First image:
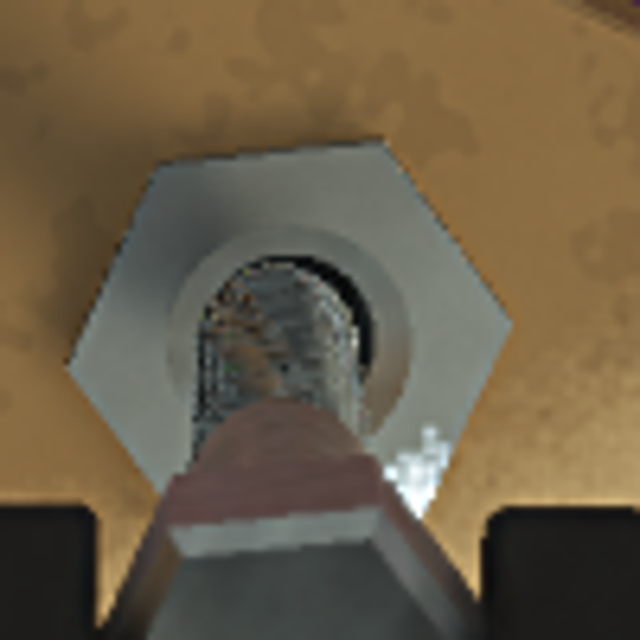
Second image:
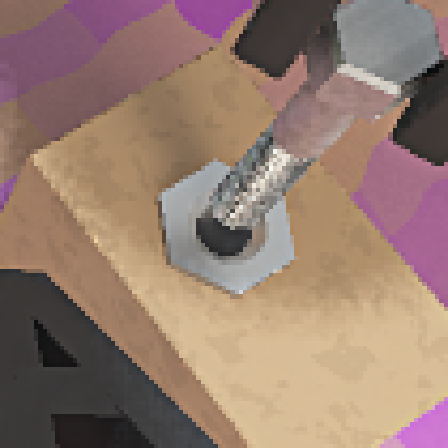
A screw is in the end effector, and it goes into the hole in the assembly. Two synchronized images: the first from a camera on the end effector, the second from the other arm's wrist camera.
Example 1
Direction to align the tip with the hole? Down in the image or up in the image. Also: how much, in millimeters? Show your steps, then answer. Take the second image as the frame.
Tip at (236, 206), hole at (227, 225)
Gap along the axis ≈ 4.7 mm
Pushed straight in, it lands at (225, 217)
Its miss has a component of 8.7 px up in the image
Scale that way ≈ 5.93 px/mm
Offset = 8.7 / 5.93 = 1.5 mm
=> Down, 1.5 mm
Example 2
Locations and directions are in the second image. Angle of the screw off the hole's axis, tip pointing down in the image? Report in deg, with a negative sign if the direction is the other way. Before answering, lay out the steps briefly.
Tip at (236, 206)
50 mm back along its center line: (371, 54)
If it were straight, that would be at (384, 44)
The difference has a component of 10.4 px down in the image
At about 7.61 px/mm, that's 10.4 / 7.61 = 1.4 mm
Its tail end leans asin(1.4 / 50) = 2° that way, so its tip points up in the image
=> -2
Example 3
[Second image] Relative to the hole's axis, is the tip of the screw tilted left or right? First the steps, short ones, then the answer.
Tip at (236, 206)
50 mm back along its center line: (371, 54)
If it were straight, that would be at (384, 44)
The difference has a component of 14.7 px left
At about 8.46 px/mm, that's 14.7 / 8.46 = 1.7 mm
Its tail end leans asin(1.7 / 50) = 2° that way, so its tip points right
=> Right
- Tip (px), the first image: (275, 340)
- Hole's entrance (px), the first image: (289, 346)
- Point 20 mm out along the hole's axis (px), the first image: (302, 428)
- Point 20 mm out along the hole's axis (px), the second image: (275, 174)
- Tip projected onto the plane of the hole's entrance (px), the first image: (273, 323)
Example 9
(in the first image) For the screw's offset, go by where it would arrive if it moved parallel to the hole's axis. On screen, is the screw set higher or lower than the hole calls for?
higher
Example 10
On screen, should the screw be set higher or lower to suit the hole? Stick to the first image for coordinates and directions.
lower
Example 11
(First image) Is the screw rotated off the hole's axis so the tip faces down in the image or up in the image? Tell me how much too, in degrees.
Up, 2°
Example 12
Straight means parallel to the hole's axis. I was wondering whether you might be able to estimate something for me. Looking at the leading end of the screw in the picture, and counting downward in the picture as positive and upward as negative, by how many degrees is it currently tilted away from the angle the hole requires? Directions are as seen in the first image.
-2°
